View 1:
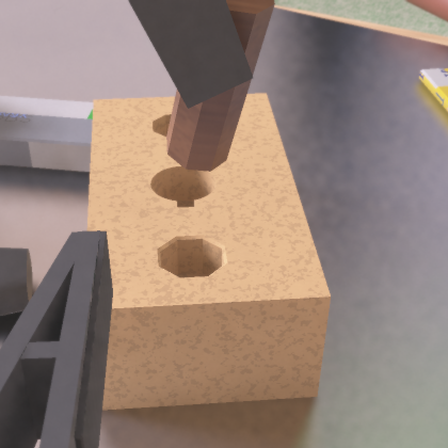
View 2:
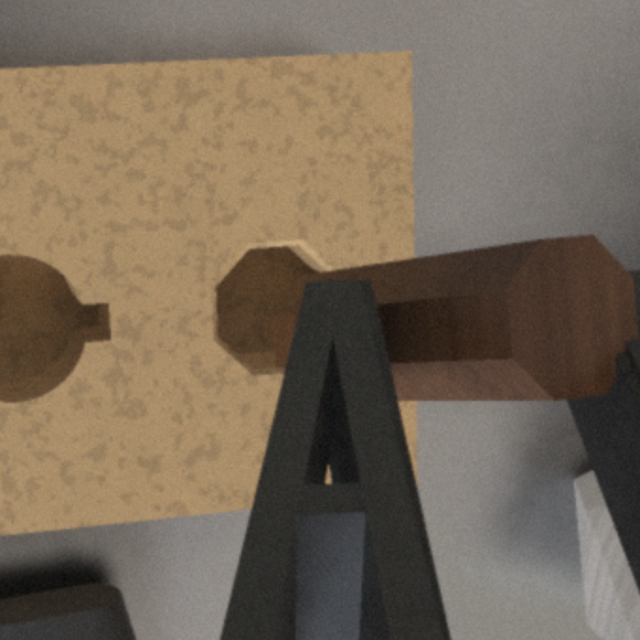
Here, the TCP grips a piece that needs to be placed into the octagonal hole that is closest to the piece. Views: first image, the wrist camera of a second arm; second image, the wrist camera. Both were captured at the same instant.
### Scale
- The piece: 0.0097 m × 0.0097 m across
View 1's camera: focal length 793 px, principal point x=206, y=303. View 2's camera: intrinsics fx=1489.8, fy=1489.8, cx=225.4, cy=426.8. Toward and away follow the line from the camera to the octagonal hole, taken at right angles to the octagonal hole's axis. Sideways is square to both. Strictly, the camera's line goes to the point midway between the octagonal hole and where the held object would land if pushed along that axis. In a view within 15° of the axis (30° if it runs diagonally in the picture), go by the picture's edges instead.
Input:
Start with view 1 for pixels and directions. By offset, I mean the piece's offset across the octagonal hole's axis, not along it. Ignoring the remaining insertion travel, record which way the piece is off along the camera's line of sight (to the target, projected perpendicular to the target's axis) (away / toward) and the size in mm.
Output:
Away, 1.3 mm
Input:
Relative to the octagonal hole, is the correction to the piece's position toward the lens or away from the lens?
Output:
Toward the lens
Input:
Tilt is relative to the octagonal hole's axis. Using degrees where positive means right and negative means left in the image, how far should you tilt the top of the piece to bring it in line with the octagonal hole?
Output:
-11°
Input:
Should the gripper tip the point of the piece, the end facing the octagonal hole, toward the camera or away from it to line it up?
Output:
Toward the camera
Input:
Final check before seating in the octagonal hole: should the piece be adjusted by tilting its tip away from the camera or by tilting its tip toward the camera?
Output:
It should be adjusted by tilting its tip 14° toward the camera.
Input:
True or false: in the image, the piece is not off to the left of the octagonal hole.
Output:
True
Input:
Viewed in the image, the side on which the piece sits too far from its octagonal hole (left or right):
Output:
Right
